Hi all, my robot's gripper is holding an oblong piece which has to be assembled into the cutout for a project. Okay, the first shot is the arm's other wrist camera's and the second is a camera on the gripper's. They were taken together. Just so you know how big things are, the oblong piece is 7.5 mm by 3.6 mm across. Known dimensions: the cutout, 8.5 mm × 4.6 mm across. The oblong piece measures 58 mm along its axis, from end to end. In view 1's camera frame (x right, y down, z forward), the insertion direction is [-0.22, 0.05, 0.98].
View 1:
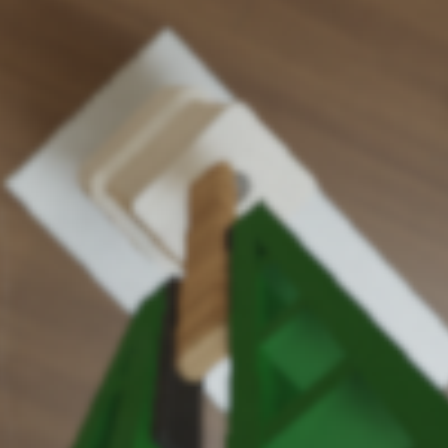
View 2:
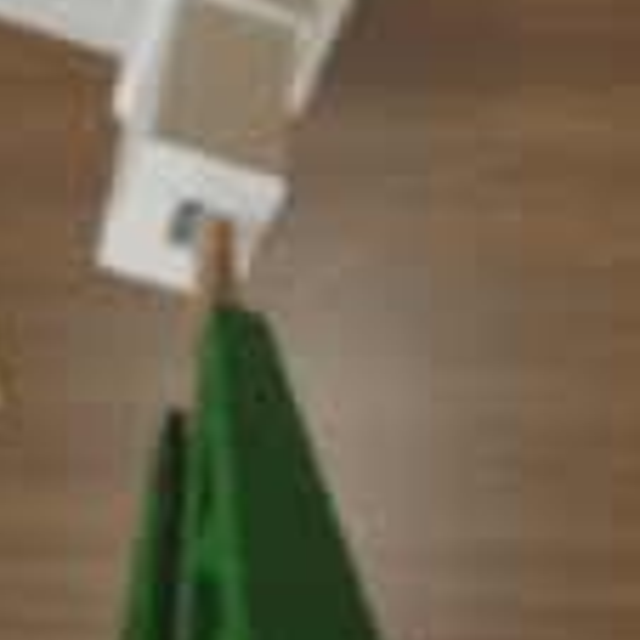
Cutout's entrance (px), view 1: (226, 196)
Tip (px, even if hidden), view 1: (211, 180)
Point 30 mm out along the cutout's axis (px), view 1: (283, 220)
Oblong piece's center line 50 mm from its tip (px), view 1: (210, 319)
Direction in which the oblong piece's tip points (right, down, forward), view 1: [0.00, -0.15, 0.99]
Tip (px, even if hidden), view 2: (213, 238)
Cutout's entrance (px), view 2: (188, 224)
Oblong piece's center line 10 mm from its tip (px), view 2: (214, 278)
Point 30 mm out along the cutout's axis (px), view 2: (158, 414)
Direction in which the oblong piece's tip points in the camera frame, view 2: [0.00, -0.50, 0.86]
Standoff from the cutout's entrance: 1.1 mm
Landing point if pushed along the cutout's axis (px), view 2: (214, 232)
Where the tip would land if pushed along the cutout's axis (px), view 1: (209, 180)

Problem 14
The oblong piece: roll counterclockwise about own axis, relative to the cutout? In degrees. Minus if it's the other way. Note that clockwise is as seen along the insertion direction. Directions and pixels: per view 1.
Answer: -1

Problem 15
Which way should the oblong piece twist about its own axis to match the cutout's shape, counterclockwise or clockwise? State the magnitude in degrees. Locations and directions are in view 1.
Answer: Counterclockwise, 1°

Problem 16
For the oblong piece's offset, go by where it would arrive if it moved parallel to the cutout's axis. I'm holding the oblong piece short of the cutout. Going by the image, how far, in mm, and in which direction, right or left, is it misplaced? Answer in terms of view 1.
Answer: 2.3 mm, left

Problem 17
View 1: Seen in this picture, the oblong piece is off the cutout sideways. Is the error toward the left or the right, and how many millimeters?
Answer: Toward the left, 2.3 mm

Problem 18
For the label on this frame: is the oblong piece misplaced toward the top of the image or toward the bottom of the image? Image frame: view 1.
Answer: Top

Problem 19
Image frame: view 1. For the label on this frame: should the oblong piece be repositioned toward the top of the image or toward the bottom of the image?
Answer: Bottom

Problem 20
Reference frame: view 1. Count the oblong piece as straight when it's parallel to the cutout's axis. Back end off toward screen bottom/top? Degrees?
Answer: Toward screen bottom, 11°

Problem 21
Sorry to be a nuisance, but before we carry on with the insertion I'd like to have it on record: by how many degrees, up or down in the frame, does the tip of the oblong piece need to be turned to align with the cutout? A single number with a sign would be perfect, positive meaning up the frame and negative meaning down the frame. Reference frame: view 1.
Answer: -11°

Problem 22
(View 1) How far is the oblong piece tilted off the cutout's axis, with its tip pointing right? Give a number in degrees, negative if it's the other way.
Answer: +12

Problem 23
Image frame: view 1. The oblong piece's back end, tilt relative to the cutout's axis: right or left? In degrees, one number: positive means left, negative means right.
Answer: +12
